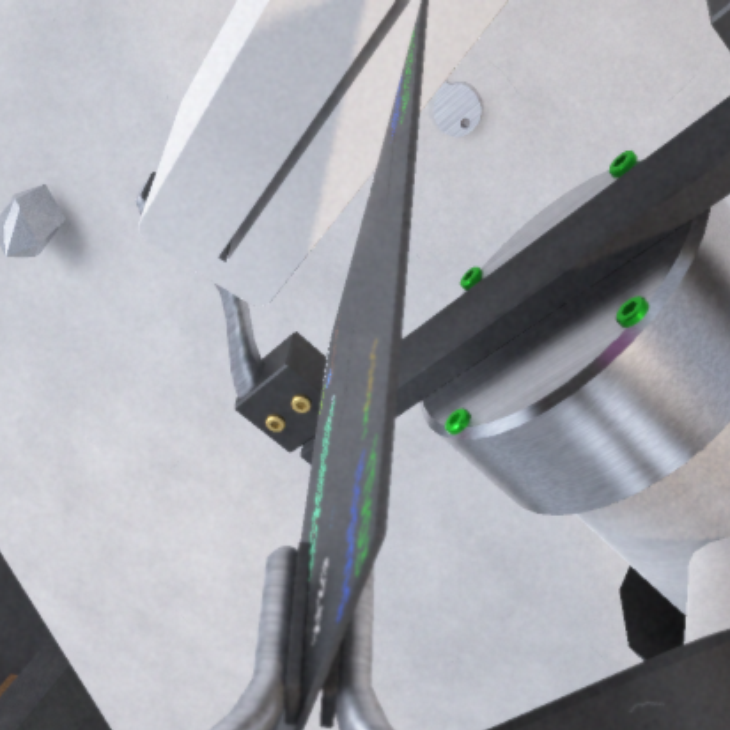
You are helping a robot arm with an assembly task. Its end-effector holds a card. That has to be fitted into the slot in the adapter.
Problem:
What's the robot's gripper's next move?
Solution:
Twist the card 23° clockwise, as seen from its rear end. Shift the card 10.1 mm left and 3.6 mm towards the camera. Then push it straight in.
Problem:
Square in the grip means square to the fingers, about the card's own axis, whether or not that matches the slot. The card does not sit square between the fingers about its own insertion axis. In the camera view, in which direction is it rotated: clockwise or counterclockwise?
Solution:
Clockwise
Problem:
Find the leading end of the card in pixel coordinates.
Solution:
(370,200)
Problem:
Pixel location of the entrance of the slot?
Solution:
(312,129)
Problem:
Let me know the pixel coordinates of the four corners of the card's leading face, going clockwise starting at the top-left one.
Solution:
(418,10), (425,11), (335,339), (330,338)
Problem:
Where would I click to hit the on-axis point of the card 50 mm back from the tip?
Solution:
(340,443)
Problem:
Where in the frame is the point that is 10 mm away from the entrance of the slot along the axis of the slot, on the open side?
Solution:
(305,167)
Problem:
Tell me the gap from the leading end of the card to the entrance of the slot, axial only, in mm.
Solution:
10.0 mm
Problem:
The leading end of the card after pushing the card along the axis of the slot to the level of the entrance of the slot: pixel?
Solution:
(375,162)
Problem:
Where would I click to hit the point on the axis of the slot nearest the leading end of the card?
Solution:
(305,167)
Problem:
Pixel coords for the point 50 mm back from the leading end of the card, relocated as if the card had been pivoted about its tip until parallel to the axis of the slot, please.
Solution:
(339,444)
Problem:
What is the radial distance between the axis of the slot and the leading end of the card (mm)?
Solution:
10.7 mm
